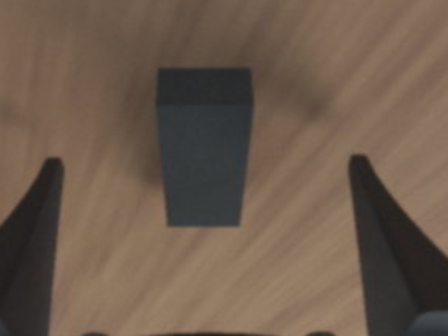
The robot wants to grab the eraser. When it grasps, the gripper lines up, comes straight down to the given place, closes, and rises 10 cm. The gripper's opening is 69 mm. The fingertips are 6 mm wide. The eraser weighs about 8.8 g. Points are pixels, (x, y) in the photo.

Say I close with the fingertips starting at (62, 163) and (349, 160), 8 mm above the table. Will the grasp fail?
No
